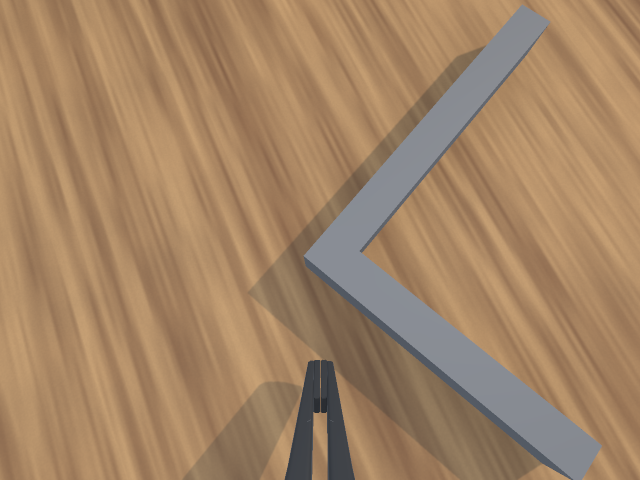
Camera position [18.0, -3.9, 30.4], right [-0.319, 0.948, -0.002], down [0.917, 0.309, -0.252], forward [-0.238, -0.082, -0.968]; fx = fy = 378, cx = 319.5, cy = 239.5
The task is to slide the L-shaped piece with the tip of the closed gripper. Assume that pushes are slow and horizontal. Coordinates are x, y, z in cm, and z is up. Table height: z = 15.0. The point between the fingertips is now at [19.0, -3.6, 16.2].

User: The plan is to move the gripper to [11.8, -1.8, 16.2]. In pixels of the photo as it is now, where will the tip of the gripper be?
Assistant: [420, 202]

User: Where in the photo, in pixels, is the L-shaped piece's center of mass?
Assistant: [438, 221]

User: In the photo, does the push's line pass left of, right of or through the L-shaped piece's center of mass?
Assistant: Left of it

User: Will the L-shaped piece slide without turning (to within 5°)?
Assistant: No
